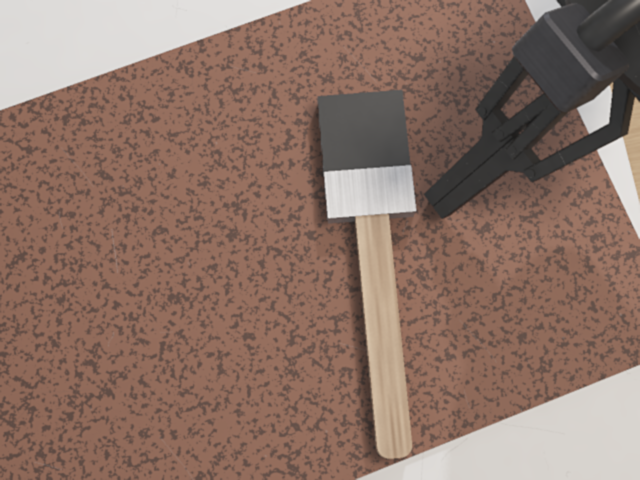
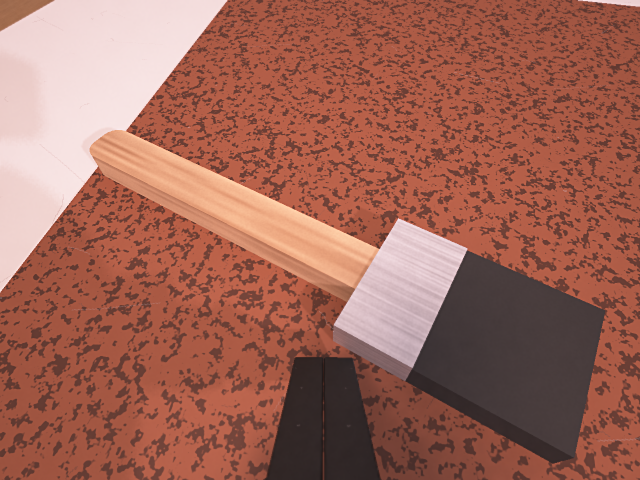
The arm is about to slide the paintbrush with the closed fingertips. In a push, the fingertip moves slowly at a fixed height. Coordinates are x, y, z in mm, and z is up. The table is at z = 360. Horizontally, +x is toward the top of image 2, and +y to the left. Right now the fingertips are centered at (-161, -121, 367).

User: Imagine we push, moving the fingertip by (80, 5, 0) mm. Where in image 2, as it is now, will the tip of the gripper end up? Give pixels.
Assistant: (309, 178)

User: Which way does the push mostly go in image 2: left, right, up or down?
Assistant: up

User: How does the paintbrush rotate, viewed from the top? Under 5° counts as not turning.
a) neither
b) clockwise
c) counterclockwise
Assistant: b

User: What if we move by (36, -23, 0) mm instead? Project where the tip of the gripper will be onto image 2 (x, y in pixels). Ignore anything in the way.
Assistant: (389, 269)

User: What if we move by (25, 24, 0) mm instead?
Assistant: (251, 297)

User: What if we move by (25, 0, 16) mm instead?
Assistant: (323, 275)
